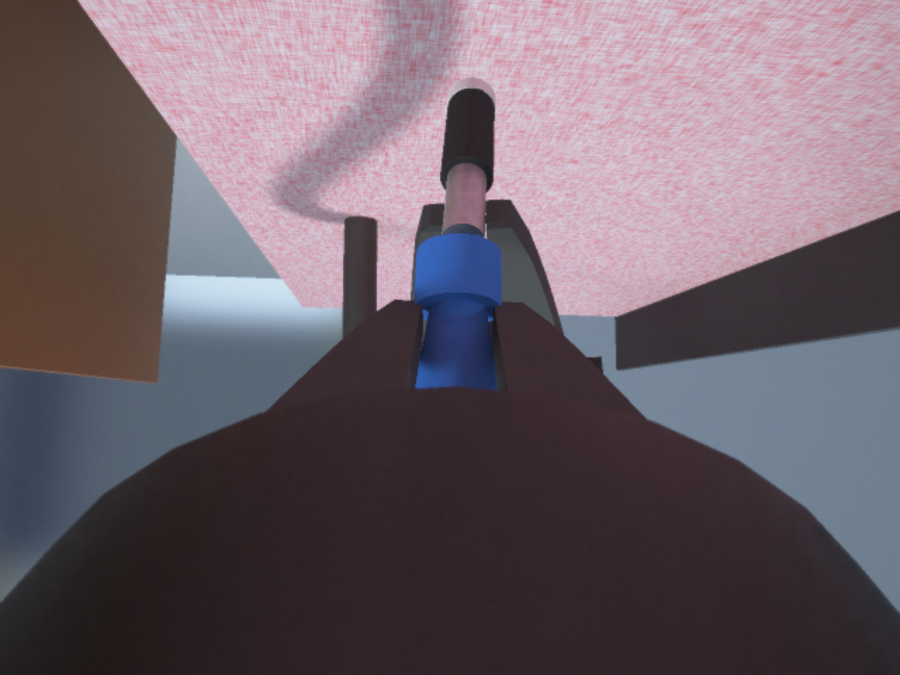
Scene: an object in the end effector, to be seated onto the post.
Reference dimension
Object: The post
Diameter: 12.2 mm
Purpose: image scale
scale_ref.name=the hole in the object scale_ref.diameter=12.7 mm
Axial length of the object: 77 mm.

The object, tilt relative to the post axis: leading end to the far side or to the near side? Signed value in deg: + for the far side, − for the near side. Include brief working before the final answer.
If it were straight, the object would be seen about 44° from end-on
It's seen about 62° from end-on
Its rear end leans 62 - 44 = 18° to the far side, so its leading end points to the near side
=> -18
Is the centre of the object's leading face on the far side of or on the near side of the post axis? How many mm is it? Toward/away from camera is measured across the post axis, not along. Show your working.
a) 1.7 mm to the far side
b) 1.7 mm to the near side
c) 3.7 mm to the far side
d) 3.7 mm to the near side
Leading end at (459, 253), post at (463, 239)
Gap along the axis ≈ 7.4 mm
Pushed straight on, it lands at (460, 235)
Its miss has a component of 4.5 px to the near side
Scale that way ≈ 2.68 px/mm
Offset = 4.5 / 2.68 = 1.7 mm
=> b
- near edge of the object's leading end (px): (460, 232)
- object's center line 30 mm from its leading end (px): (457, 359)
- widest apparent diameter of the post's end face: 43 px
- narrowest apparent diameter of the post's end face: 32 px
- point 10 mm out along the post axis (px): (461, 265)
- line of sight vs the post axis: 42°
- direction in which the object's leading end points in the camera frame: [0.02, -0.93, 0.37]
